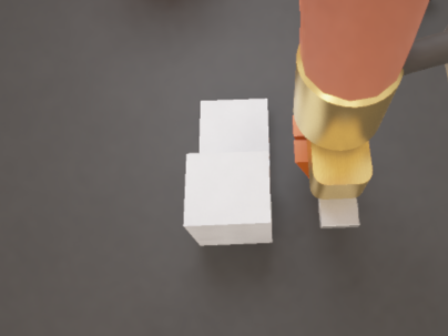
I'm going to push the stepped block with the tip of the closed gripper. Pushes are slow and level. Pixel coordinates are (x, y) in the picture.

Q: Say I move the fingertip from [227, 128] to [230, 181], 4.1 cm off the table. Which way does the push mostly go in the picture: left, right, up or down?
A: down

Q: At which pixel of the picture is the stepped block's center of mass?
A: [233, 183]

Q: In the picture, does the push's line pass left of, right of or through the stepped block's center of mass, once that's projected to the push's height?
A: Through it

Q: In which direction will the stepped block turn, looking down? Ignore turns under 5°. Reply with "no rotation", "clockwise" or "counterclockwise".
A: no rotation
